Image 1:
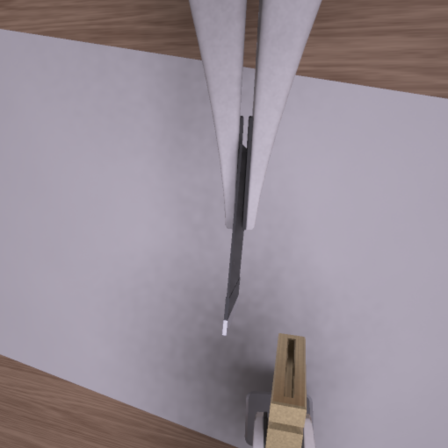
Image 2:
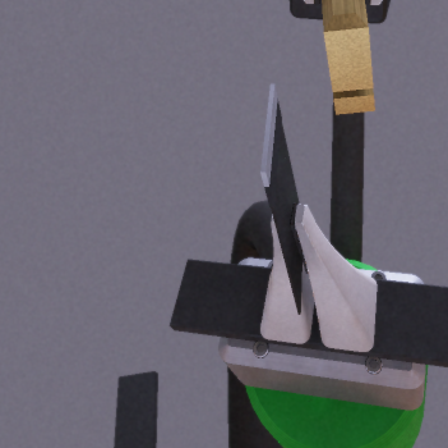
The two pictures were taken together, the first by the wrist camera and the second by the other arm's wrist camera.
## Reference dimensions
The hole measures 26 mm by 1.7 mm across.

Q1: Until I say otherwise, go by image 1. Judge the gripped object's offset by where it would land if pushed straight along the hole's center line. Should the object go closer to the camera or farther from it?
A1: Closer

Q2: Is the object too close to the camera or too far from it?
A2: Too far

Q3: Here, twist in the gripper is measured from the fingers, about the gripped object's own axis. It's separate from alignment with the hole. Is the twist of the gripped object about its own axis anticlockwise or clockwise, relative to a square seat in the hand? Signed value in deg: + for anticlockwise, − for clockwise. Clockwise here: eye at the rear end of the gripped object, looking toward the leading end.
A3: -8

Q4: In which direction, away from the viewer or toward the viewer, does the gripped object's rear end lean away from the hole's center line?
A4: away

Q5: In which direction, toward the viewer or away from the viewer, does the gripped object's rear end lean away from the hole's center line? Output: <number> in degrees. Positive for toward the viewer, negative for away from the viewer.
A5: -8

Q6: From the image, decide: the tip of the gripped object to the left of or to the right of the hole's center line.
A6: left

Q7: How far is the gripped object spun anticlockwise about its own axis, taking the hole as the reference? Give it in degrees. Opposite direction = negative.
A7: +1

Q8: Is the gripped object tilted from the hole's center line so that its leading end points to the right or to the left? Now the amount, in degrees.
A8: 1 degree left
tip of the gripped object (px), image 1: [230, 319]
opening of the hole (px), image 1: [290, 364]
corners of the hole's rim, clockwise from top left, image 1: [288, 338], [294, 339], [293, 397], [285, 395]
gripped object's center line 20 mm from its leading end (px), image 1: [236, 251]
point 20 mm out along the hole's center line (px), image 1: [299, 290]
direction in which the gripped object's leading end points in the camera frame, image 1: [-0.08, 0.98, 0.18]
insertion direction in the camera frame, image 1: [-0.04, 0.95, 0.30]
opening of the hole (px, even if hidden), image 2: [349, 56]
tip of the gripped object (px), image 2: [268, 124]
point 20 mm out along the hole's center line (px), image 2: [356, 116]
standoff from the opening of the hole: 2.7 mm
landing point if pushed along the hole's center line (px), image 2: [265, 115]
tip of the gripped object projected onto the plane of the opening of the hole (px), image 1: [230, 327]
